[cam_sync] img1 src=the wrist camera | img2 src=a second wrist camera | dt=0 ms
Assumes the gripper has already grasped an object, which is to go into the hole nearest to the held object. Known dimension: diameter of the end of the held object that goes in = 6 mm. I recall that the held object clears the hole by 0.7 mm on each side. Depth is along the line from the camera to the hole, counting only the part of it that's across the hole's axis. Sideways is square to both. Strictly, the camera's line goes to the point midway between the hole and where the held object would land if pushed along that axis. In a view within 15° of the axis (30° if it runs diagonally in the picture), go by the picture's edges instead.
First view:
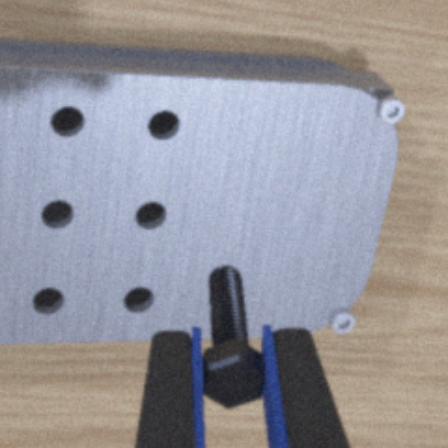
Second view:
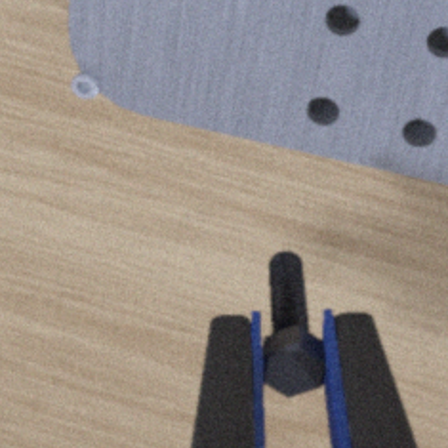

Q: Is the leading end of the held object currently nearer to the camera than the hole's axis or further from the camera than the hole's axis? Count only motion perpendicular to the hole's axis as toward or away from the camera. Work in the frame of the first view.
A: Further
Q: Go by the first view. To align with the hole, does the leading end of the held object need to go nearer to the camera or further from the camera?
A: Nearer
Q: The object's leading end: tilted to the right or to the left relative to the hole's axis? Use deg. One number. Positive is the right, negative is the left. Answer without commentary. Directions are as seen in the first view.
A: +12
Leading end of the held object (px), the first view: [225, 278]
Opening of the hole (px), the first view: [164, 125]
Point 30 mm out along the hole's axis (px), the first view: [193, 189]
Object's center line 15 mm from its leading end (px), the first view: [229, 337]
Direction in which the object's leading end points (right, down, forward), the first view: [-0.03, -0.41, 0.91]
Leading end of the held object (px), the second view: [285, 263]
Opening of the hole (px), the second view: [322, 111]
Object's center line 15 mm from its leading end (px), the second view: [290, 323]
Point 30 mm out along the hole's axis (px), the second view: [304, 191]
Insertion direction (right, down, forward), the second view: [0.17, -0.45, 0.88]
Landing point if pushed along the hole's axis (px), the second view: [324, 97]
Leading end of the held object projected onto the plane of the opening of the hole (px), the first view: [163, 139]
